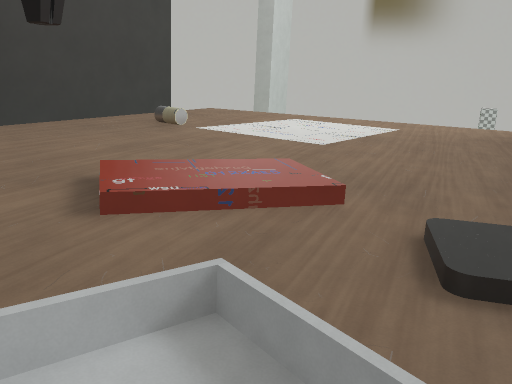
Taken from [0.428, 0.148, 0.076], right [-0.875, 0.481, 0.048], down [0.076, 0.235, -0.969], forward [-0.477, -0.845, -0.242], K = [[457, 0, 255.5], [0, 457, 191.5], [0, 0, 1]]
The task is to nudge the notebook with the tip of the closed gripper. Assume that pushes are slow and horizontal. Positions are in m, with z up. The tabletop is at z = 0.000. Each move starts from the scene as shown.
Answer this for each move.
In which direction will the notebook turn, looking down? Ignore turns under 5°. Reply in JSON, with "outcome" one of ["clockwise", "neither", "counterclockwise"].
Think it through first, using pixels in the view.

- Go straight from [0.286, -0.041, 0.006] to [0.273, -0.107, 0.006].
Center of mass: [214, 180]
Path: [312, 215] to [270, 186]
Looking along the push, its line passes 0.034 m right of the center of mass.
Pushing on the right turns it counterclockwise.
Answer: {"outcome": "counterclockwise"}

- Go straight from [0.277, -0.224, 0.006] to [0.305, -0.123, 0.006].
Center of mass: [214, 180]
Path: [199, 157] to [217, 184]
Looking along the push, its line passes 0.001 m left of the center of mass.
That leaves almost no lever to turn it.
Answer: {"outcome": "neither"}

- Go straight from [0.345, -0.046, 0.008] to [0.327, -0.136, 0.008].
Center of mass: [214, 180]
Path: [207, 221] to [178, 179]
Looking along the push, its line passes 0.025 m left of the center of mass.
Pushing on the left turns it clockwise.
Answer: {"outcome": "clockwise"}
